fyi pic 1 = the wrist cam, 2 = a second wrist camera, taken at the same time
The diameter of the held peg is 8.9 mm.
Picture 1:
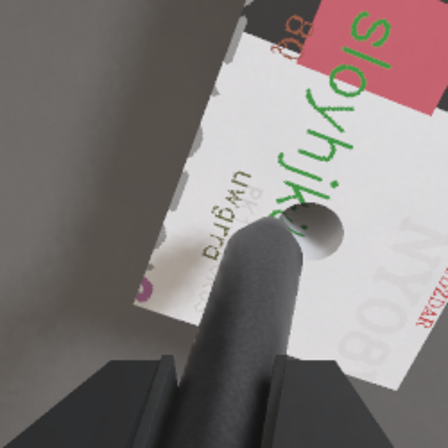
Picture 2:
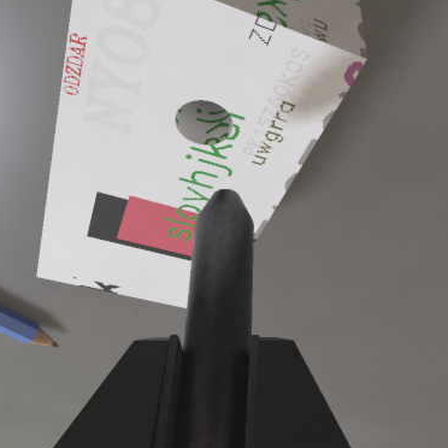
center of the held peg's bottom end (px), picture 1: [270, 232]
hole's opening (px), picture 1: [309, 232]
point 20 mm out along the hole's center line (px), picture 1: [296, 329]
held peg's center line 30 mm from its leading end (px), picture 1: [223, 413]
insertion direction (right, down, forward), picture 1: [0.00, -0.45, 0.89]
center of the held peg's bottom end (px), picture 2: [226, 198]
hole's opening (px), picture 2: [204, 123]
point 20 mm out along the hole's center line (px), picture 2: [190, 219]
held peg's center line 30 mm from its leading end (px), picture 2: [215, 376]
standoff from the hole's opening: 1.02 cm
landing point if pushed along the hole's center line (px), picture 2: [230, 153]
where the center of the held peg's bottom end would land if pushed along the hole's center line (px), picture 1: [279, 189]
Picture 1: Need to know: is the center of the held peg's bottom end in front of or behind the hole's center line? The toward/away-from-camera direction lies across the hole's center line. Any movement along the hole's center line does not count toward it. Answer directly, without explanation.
in front
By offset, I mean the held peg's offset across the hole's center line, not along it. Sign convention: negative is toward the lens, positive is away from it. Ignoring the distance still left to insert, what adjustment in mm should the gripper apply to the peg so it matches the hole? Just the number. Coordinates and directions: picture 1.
5.7
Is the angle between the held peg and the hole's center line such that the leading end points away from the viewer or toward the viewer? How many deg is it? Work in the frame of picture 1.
away, 1°
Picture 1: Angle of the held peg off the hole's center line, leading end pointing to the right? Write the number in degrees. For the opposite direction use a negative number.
2
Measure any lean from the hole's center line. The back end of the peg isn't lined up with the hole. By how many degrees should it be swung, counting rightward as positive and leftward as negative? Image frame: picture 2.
-2°
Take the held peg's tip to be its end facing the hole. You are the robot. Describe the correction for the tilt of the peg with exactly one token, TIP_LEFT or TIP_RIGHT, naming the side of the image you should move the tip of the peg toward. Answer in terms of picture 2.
TIP_RIGHT
